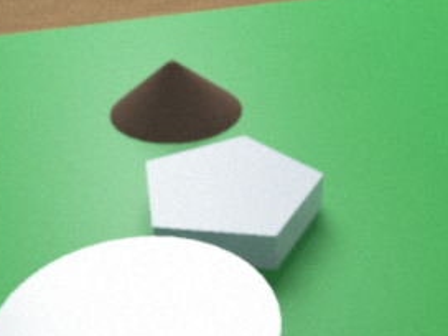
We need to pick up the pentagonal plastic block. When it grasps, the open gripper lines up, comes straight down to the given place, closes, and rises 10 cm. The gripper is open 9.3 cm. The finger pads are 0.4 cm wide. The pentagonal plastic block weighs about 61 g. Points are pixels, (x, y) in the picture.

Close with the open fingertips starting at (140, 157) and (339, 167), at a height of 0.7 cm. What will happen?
It slips out as the fingers close.
